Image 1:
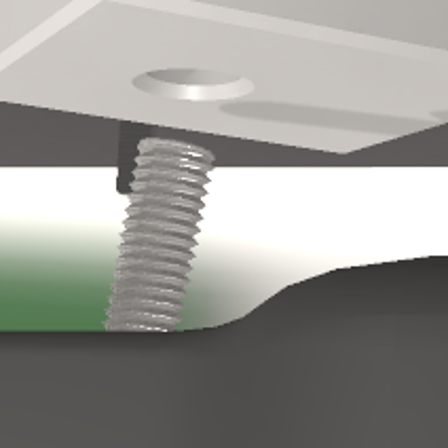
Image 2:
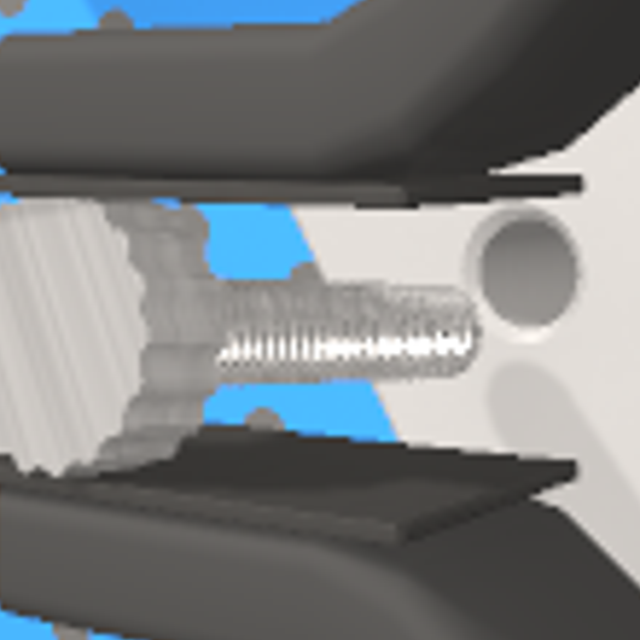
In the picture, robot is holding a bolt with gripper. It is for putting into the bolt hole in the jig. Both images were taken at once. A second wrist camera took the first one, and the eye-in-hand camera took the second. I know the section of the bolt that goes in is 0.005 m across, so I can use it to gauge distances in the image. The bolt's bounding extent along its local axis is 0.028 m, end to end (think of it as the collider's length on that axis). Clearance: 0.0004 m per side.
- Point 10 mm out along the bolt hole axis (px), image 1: (183,252)
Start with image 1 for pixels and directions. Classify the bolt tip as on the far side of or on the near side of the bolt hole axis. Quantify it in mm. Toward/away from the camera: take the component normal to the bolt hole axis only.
Far side, 4.0 mm
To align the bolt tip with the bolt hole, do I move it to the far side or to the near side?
Near side
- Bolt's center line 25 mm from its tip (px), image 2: (97,330)
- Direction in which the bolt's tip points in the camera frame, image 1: [0.20, -0.98, 0.08]
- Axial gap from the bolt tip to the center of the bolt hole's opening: 3.0 mm
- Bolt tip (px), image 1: (177,147)
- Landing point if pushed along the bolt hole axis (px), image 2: (472,326)
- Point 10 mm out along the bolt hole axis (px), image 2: (426,289)
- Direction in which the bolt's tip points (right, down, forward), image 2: [0.69, 0.09, 0.72]
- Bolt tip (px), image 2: (445,331)
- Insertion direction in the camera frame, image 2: [0.61, 0.00, 0.79]
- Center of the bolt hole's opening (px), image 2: (521,274)
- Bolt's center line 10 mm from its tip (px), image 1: (145,304)
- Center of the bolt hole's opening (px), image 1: (193,85)
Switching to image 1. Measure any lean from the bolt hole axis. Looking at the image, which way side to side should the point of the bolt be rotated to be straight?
Left
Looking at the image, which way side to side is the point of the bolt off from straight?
Right
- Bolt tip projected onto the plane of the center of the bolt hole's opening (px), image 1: (180,100)
